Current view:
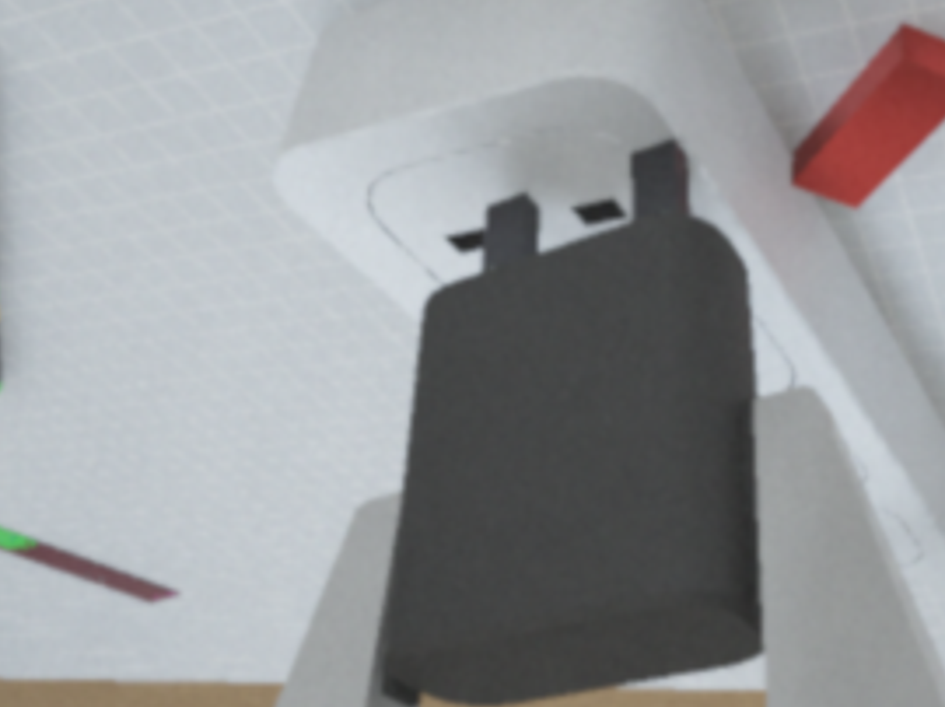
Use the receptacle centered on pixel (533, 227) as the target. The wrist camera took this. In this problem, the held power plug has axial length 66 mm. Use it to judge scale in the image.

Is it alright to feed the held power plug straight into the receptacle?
No. Swing the held power plug's rear end 7° left and 5° away from the camera, pivoting on its tip. Shift the held power plug 6 mm left and 16 mm away from the camera. Then guide it straight in.
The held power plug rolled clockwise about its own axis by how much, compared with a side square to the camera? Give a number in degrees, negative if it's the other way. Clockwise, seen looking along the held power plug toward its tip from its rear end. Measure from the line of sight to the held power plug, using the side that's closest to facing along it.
-29
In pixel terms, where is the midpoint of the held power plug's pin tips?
[584, 179]
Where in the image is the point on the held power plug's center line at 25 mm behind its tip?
[581, 332]
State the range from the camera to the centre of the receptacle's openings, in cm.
17.4 cm
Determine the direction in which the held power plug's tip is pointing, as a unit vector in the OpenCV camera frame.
[0.00, -0.83, 0.56]
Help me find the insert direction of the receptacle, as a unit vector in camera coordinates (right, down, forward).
[0.13, -0.85, 0.51]
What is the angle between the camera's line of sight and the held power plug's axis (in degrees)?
47
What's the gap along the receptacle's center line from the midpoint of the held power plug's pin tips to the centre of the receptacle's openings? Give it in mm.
2 mm
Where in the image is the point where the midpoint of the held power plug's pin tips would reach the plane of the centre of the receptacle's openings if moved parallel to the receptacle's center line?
[586, 167]
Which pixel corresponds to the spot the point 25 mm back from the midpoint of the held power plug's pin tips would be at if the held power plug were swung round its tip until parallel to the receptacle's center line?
[556, 338]
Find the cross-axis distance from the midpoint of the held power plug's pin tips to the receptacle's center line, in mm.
17
